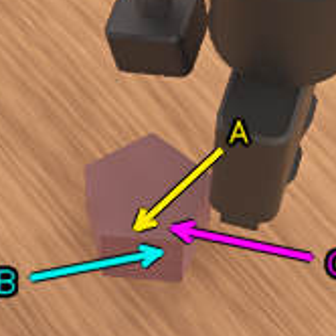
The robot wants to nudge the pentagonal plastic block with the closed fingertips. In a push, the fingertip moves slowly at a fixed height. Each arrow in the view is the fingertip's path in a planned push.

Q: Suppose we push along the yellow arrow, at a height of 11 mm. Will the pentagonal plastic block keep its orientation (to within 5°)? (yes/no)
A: yes
